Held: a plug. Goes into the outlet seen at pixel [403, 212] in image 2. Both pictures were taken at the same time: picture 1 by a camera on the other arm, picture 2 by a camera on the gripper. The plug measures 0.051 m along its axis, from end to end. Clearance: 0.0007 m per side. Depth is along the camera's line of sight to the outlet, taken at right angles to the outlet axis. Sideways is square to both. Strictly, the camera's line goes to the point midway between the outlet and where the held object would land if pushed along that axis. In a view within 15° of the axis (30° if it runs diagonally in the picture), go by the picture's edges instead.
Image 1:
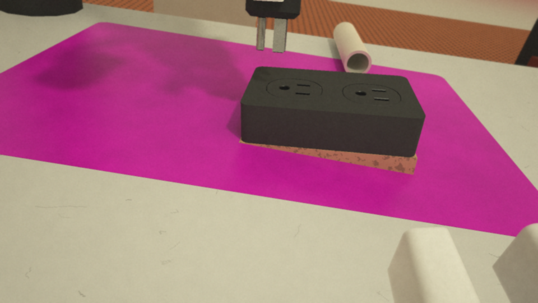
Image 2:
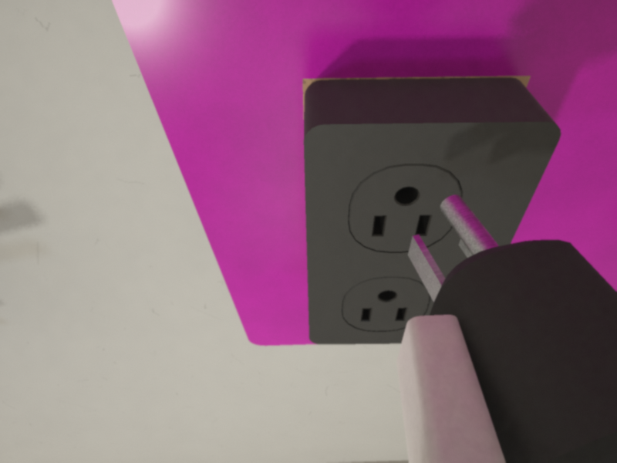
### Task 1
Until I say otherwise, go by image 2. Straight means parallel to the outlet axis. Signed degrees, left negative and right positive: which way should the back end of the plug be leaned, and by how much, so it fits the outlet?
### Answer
-12.3°

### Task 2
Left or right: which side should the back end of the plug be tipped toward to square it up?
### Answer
Left

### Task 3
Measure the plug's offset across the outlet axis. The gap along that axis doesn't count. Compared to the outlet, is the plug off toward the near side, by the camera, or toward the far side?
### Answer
Toward the near side, 13.2 mm.

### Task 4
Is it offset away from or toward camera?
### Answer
Toward

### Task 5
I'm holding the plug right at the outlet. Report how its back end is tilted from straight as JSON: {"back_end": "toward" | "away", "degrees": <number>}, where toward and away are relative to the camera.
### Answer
{"back_end": "away", "degrees": 5.9}

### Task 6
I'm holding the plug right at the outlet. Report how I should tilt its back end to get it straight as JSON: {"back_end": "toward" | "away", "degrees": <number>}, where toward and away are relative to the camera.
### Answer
{"back_end": "toward", "degrees": 5.9}

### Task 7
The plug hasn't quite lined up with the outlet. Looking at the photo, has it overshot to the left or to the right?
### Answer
It has overshot to the right.

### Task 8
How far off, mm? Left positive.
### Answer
-8.4 mm

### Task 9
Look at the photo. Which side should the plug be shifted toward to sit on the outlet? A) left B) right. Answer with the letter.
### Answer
A
